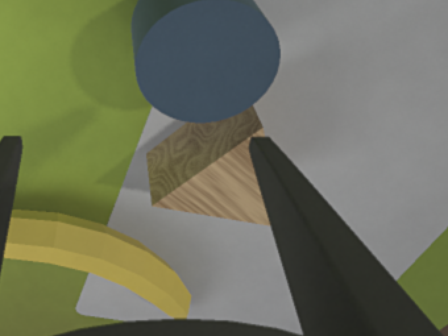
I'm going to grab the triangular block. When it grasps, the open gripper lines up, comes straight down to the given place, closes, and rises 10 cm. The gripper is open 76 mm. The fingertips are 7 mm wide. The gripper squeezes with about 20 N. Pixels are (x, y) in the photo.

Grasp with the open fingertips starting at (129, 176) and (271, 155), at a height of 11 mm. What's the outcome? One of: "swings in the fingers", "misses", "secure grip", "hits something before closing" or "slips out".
secure grip
